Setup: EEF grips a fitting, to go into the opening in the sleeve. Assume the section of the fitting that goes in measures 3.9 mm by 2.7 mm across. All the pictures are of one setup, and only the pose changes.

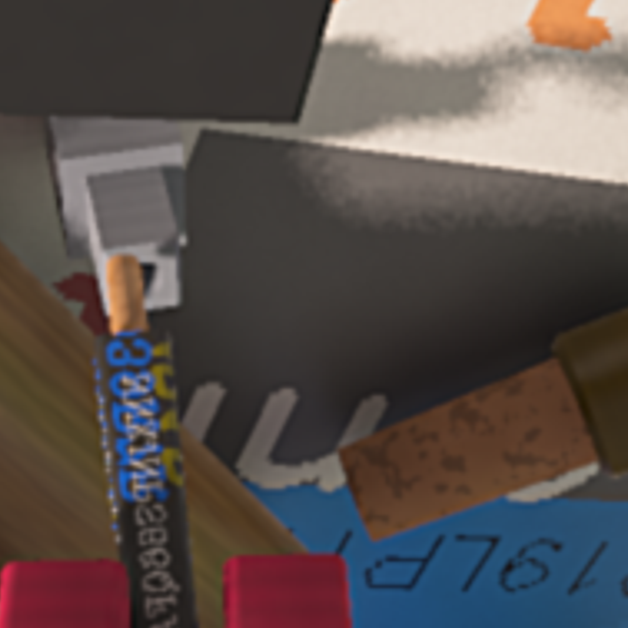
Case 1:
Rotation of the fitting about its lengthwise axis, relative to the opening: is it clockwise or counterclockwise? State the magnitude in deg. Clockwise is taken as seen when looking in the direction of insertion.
0.0°

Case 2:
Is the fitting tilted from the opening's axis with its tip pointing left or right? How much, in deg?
5.7° right

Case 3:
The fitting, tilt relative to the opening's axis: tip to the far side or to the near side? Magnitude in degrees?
8.1° to the near side
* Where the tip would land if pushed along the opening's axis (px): (116, 242)
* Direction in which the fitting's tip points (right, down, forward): [-0.13, -0.82, 0.56]

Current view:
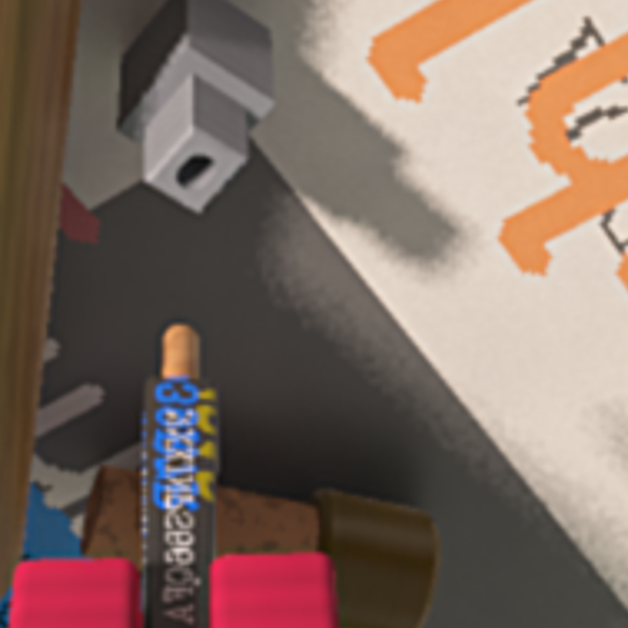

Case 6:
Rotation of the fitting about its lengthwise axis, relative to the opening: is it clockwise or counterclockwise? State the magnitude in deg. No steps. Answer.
32.7° counterclockwise

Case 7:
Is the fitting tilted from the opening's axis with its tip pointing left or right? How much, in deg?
0.0°

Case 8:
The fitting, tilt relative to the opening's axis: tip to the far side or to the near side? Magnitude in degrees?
0.0°
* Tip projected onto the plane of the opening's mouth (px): (182, 186)
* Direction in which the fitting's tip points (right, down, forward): [-0.03, -0.62, 0.78]

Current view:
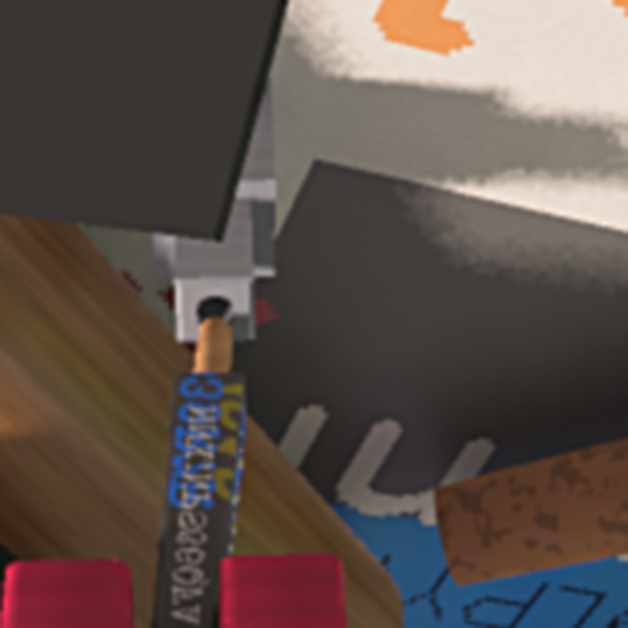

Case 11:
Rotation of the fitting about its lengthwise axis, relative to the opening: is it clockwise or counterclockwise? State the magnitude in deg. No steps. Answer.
0.0°

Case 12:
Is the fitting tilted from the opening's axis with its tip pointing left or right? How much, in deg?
4.1° right

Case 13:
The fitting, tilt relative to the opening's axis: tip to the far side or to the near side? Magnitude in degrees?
7.9° to the far side
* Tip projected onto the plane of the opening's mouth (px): (215, 328)
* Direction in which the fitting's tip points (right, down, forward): [0.04, -0.64, 0.77]

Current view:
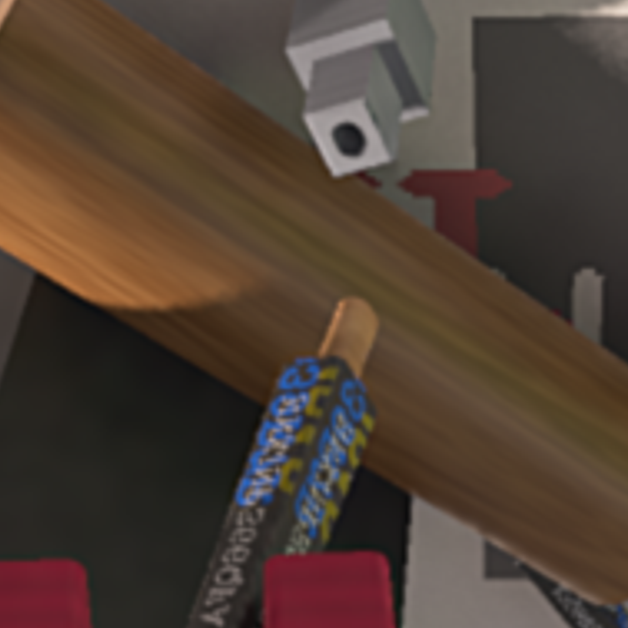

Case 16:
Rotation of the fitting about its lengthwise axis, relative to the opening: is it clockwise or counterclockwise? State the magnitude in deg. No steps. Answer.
3.6° counterclockwise

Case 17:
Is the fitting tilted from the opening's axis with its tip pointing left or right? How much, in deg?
10.3° right

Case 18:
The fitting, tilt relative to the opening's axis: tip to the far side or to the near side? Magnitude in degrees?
5.3° to the near side
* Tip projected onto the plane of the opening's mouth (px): (385, 104)
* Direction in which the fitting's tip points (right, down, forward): [0.30, -0.70, 0.65]

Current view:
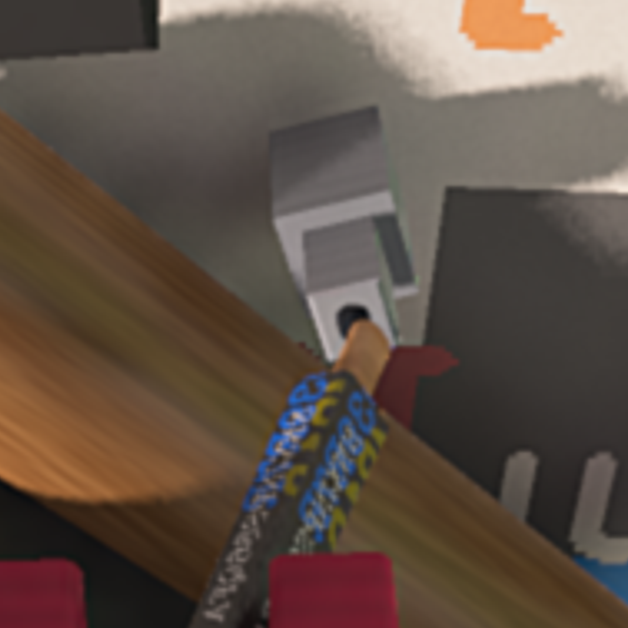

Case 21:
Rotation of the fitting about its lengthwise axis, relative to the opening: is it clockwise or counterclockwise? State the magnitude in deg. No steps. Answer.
16.8° counterclockwise

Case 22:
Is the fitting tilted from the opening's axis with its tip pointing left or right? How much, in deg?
21.0° right

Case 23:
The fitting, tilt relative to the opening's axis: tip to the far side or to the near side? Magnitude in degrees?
1.1° to the near side
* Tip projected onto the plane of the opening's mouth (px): (367, 295)
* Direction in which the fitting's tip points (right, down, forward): [0.33, -0.63, 0.70]

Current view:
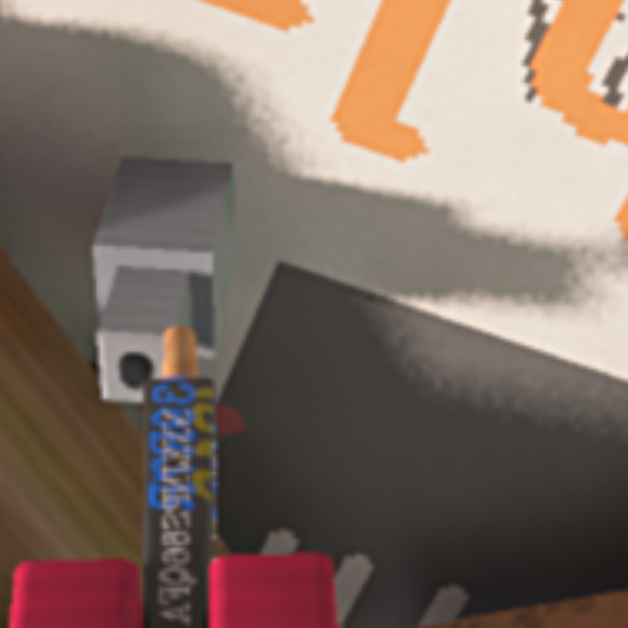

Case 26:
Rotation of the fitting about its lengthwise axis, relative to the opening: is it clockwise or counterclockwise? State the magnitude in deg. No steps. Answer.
0.0°

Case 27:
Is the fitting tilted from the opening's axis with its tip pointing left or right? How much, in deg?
8.3° left

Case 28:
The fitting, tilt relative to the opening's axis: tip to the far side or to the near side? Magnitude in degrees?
2.0° to the far side
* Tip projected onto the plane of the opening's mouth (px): (181, 340)
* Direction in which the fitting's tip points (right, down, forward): [-0.03, -0.62, 0.78]

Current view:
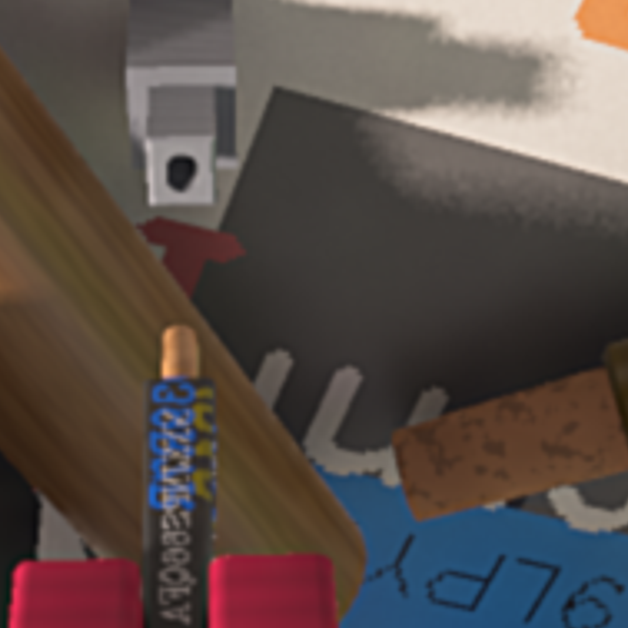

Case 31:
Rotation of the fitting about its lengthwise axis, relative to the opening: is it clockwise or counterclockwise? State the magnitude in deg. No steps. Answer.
0.0°

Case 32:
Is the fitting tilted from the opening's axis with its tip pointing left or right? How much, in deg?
0.0°

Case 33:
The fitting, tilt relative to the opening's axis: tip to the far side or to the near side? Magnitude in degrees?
0.0°
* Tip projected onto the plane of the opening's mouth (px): (182, 173)
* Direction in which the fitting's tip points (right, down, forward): [-0.03, -0.62, 0.78]

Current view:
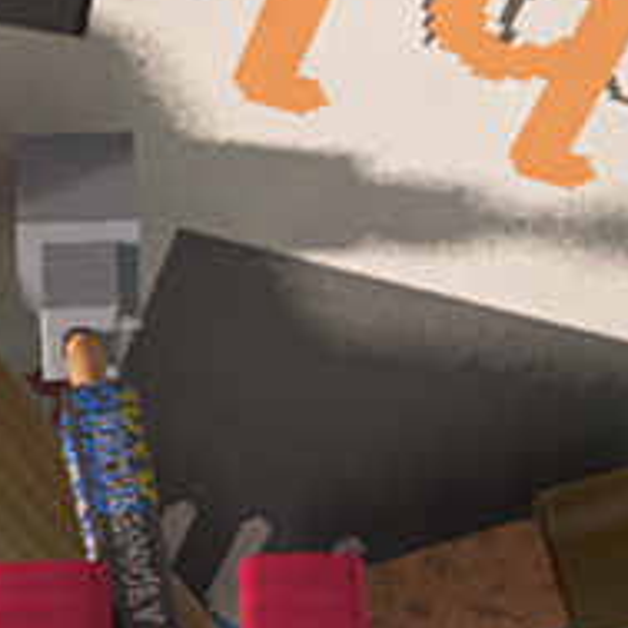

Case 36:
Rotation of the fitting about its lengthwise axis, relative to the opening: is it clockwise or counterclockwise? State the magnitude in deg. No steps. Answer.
1.0° clockwise

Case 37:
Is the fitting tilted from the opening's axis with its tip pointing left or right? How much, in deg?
6.8° left

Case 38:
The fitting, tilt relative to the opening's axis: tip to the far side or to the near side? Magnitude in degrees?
0.4° to the far side
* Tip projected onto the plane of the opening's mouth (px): (83, 346)
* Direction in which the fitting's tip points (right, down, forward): [-0.21, -0.61, 0.77]
